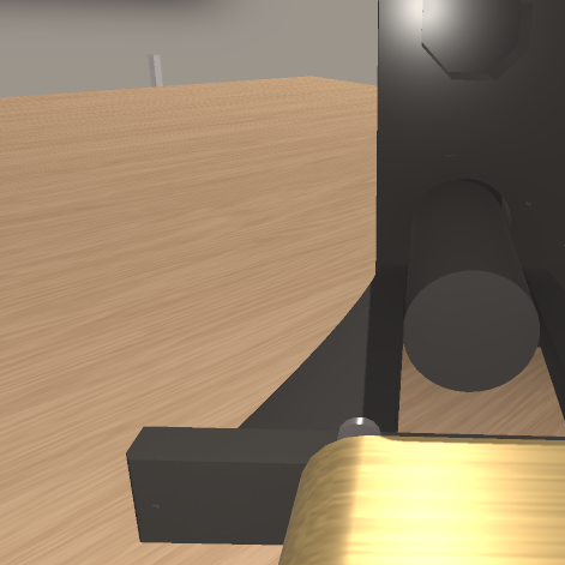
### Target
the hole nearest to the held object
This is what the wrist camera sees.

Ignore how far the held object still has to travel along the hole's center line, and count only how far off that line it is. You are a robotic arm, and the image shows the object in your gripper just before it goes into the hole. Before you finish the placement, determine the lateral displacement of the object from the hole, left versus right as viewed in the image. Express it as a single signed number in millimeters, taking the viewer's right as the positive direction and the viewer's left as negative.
-2 mm
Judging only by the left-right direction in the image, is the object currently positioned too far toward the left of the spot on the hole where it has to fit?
Yes
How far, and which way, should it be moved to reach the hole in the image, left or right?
2 mm right
